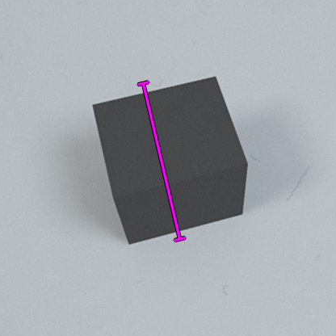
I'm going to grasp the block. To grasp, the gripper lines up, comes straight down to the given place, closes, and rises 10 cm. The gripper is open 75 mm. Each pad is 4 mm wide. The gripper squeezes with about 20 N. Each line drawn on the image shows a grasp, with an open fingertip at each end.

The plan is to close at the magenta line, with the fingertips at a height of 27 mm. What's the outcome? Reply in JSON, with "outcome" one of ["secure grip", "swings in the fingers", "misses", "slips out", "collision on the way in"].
{"outcome": "secure grip"}
